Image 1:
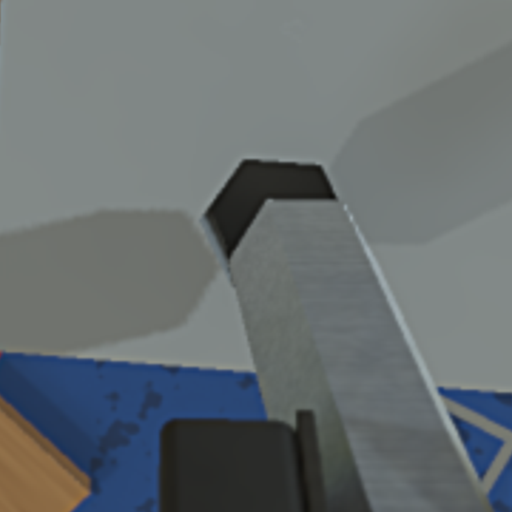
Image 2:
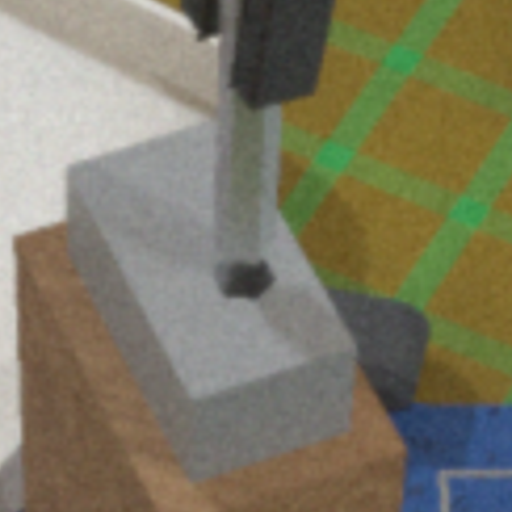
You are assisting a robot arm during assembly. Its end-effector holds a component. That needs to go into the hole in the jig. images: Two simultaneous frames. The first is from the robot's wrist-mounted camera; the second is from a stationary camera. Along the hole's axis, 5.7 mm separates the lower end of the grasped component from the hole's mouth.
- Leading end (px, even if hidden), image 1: (301, 258)
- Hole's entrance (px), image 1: (276, 226)
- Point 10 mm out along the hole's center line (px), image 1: (286, 268)
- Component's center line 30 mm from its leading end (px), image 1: (365, 436)
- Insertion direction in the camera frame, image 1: [0.06, -0.20, 0.98]
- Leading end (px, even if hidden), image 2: (243, 245)
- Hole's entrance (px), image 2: (243, 276)
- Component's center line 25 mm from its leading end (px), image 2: (248, 133)
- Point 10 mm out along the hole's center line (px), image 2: (244, 234)
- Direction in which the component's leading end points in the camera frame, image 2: [-0.03, 0.58, 0.81]
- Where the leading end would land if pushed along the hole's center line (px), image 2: (242, 269)
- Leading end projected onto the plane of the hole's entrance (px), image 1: (295, 235)

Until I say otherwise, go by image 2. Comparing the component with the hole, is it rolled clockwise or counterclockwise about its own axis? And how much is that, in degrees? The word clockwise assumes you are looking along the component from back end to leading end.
Counterclockwise, 4 degrees

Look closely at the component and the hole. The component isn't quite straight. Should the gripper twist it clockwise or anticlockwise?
clockwise

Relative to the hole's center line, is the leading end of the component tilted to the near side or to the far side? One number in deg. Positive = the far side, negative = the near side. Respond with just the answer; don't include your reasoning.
-2

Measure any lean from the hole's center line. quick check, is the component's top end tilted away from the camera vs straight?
yes

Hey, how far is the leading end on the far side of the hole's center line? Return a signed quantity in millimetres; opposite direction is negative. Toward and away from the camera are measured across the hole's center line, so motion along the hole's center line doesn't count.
1

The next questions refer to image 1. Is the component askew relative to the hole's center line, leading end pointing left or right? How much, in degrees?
Left, 2 degrees

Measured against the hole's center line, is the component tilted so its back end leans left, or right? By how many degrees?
Right, 2 degrees

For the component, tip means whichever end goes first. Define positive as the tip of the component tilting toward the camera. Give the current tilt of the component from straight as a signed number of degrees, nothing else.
2

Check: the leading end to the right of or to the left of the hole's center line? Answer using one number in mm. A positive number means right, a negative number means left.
1

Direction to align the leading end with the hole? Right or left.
Left
